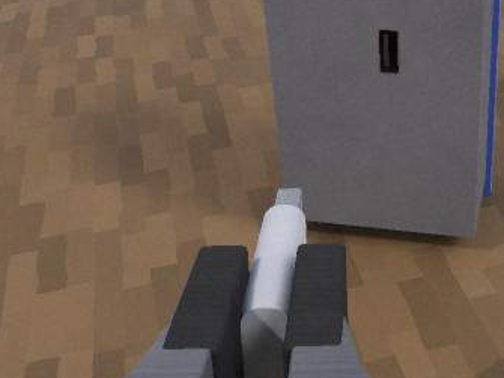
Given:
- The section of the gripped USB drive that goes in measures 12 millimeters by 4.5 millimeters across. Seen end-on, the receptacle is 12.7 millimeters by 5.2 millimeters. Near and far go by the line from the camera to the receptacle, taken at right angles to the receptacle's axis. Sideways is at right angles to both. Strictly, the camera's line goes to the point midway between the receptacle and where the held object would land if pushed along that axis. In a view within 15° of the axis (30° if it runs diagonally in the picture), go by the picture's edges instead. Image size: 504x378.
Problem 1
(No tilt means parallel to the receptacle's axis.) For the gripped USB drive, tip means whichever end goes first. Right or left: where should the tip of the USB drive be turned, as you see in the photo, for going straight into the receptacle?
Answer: right

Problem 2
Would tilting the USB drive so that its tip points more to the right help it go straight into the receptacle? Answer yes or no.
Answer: yes

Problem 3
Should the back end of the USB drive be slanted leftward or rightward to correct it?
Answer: It should be slanted leftward.

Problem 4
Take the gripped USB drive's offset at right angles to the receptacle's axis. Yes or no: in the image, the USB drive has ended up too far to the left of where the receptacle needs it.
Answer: Yes

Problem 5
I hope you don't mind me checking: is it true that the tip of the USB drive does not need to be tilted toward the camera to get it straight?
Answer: No
